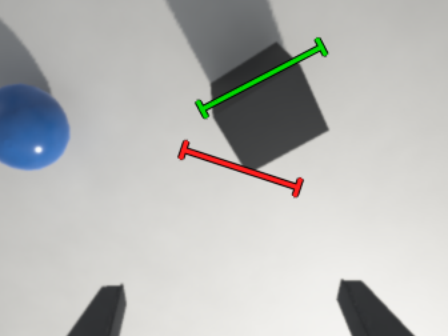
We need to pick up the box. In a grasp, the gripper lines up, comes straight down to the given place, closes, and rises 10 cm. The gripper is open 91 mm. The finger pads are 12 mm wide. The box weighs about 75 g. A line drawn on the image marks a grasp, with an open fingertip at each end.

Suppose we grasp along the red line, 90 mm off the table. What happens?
It slips out as the fingers close.
